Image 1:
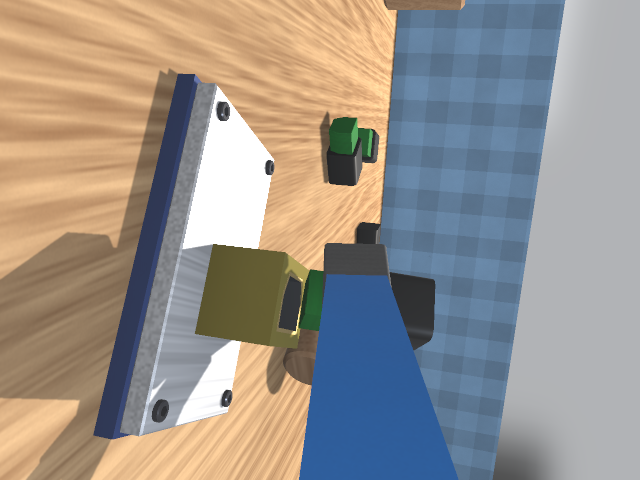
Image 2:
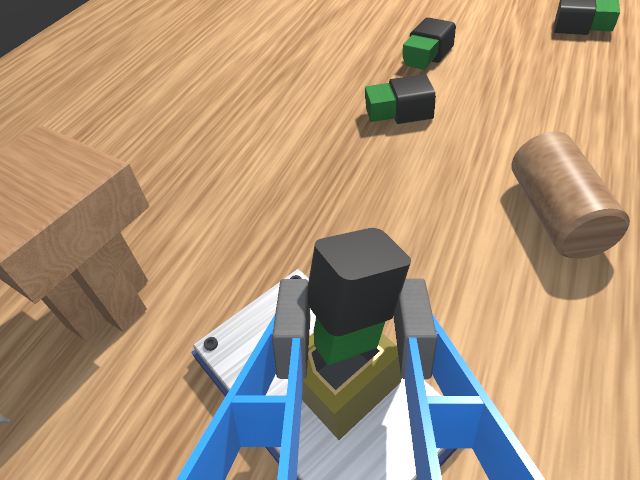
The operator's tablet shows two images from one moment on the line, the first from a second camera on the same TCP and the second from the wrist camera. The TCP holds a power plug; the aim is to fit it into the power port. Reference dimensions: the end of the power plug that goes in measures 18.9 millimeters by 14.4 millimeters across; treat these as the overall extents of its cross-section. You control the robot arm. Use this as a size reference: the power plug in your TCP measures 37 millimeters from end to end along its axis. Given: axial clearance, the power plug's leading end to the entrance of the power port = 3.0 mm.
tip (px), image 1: (304, 298)
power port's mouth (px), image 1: (291, 304)
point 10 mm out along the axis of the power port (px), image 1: (323, 308)
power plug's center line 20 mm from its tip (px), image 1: (368, 308)
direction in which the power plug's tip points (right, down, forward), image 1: [-0.98, -0.17, -0.08]
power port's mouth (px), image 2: (342, 354)
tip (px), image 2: (341, 340)
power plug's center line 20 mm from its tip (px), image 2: (352, 295)
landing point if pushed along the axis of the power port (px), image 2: (342, 345)
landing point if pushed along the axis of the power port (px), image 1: (294, 296)
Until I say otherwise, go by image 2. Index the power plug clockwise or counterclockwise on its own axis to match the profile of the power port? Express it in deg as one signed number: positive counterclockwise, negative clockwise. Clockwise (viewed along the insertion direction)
11.9
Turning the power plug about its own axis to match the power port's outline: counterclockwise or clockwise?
counterclockwise
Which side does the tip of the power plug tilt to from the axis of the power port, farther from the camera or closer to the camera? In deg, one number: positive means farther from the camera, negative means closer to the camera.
-11.3
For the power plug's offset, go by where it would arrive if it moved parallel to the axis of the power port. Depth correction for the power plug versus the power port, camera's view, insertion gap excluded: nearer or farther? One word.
nearer
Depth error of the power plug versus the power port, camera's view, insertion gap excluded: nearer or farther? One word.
farther
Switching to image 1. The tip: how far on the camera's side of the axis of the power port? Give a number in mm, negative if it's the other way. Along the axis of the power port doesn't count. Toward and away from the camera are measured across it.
-2.4
